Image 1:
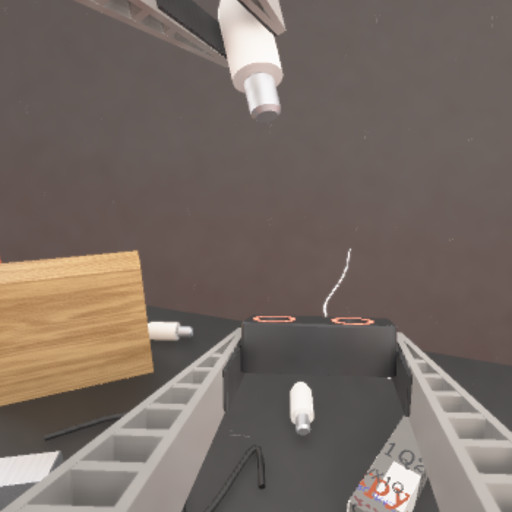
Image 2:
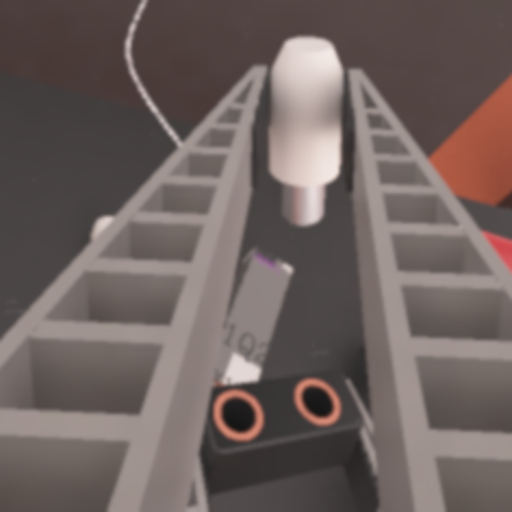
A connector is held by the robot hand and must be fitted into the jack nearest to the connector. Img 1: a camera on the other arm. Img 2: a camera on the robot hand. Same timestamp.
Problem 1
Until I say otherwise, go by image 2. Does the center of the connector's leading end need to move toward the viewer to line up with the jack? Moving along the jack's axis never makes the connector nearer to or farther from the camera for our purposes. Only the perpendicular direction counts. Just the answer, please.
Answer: no
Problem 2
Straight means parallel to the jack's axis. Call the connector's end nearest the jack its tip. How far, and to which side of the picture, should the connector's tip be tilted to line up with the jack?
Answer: 16° to the left
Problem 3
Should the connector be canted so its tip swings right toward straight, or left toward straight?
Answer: Left
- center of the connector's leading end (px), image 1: [267, 116]
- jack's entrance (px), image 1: [274, 318]
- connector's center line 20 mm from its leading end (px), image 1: [254, 63]
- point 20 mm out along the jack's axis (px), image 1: [276, 259]
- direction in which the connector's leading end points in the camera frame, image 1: [0.23, 0.96, -0.12]
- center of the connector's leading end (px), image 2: [302, 217]
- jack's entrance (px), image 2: [238, 414]
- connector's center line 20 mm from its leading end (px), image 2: [305, 145]
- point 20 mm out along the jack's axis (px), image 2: [259, 359]
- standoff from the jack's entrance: 68 mm
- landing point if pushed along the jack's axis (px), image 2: [225, 420]
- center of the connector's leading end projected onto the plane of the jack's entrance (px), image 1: [261, 318]
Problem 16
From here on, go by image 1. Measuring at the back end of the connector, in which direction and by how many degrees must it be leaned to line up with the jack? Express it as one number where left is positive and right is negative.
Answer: -14°
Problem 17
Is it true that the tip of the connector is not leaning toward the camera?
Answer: No
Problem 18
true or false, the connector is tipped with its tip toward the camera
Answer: true
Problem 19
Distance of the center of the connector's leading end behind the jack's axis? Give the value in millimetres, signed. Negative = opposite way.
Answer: 0
